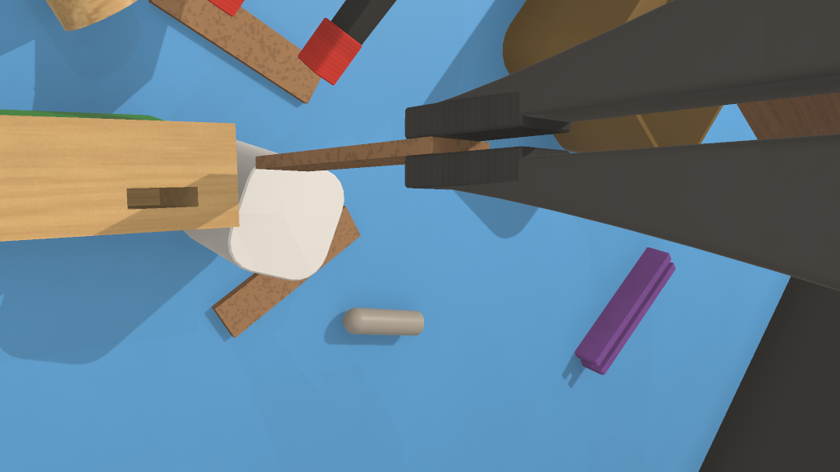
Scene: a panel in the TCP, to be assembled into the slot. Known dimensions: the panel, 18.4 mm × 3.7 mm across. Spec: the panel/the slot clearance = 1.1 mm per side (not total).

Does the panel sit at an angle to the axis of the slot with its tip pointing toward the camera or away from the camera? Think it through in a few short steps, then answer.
If it were straight, the panel would be seen about 29° from end-on
It's seen about 31° from end-on
Its back end leans 31 - 29 = 2° away from the camera, so its tip points toward the camera
Final answer: Toward
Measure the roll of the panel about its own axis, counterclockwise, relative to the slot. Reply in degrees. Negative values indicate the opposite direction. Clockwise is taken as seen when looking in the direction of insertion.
-3
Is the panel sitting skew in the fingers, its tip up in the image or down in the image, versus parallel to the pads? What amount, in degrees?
0°
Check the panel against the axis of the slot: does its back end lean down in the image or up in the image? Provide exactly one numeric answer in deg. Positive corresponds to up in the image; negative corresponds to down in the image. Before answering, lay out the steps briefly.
Tip at (282, 164)
50 mm back along its center line: (384, 154)
If it were straight, that would be at (379, 158)
The difference has a component of 4.0 px up in the image
At about 3.96 px/mm, that's 4.0 / 3.96 = 1.0 mm
Its back end leans asin(1.0 / 50) = 1° that way, so its tip points down in the image
Final answer: 1
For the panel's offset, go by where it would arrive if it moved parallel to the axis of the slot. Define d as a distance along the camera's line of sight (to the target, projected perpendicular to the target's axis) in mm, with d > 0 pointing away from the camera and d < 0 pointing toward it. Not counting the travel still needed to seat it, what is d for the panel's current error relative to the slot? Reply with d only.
33.2
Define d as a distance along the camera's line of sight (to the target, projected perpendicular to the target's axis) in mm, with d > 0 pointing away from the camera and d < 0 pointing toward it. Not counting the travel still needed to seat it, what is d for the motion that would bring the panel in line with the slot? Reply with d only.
-33.2
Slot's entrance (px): (163, 197)
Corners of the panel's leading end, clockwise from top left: (255, 156), (307, 159), (307, 171), (255, 168)
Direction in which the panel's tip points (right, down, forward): [-0.66, -0.03, 0.75]
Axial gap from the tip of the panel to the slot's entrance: 10.1 mm
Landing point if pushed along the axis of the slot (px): (266, 165)
